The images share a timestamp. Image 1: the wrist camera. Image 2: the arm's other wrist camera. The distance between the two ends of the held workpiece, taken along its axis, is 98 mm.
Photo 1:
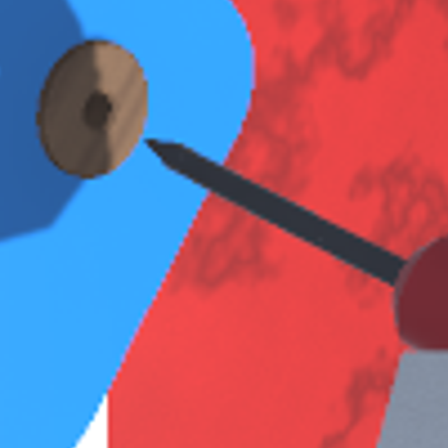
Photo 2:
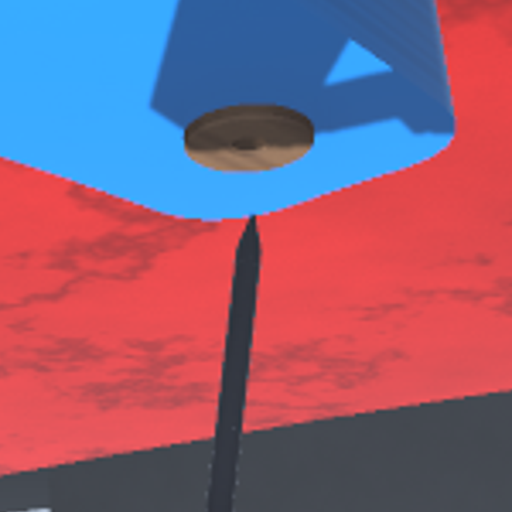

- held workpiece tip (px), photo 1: (145, 140)
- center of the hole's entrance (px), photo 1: (100, 111)
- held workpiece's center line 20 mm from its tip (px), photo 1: (284, 214)
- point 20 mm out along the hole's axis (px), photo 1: (227, 149)
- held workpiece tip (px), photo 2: (252, 214)
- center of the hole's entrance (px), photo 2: (249, 147)
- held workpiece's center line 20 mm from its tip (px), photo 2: (234, 380)
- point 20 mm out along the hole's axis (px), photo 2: (262, 303)
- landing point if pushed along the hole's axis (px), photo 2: (246, 139)
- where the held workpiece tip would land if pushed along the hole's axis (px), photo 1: (86, 121)

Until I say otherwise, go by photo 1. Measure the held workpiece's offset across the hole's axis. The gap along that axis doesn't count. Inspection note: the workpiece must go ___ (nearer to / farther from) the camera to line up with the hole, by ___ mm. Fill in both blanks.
Farther from, 1.6 mm

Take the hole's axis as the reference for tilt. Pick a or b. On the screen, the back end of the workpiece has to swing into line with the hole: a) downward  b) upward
b

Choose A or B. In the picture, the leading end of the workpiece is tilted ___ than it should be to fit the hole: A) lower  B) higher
B

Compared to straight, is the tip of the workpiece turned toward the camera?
Yes

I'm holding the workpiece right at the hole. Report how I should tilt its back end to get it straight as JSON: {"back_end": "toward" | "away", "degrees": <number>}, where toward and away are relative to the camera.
{"back_end": "toward", "degrees": 5}
